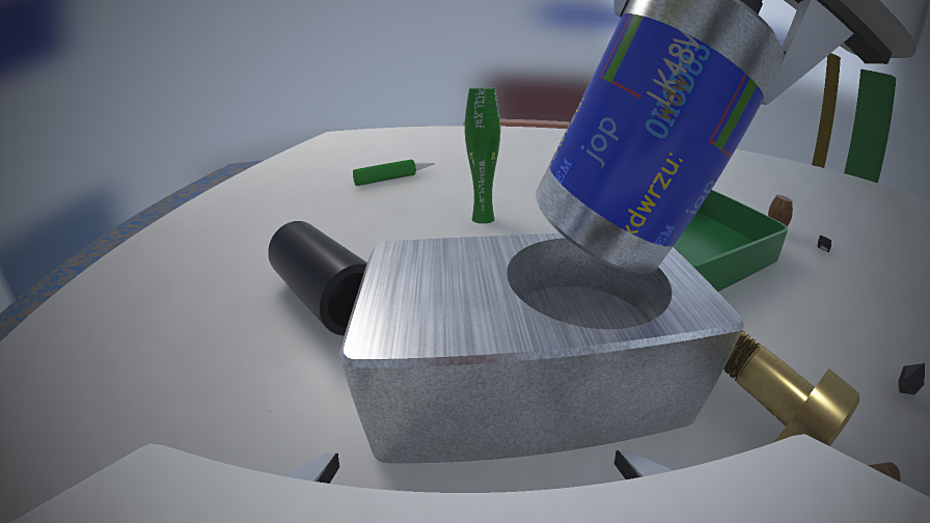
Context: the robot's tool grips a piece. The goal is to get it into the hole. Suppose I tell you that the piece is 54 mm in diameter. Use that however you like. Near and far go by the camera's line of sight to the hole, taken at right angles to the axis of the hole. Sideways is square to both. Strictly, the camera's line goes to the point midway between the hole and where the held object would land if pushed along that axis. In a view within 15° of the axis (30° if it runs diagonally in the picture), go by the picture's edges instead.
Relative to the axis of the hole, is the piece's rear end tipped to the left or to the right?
Right

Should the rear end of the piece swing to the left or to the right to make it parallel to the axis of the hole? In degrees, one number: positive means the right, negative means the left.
-23

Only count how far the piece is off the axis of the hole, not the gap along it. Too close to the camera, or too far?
Too far.

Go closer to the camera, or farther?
Closer.

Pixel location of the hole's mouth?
(590, 275)

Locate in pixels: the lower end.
(597, 228)

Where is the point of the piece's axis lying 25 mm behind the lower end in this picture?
(630, 172)

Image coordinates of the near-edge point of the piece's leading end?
(593, 257)

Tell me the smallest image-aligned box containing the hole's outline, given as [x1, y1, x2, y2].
[506, 237, 671, 329]

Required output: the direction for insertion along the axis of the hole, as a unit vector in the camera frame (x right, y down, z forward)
[0.02, 0.87, 0.49]

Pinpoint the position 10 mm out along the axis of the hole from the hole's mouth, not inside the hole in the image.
(594, 250)

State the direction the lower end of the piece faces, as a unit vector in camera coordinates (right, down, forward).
[-0.35, 0.76, 0.55]

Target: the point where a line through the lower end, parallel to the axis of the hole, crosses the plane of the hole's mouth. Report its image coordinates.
(593, 256)
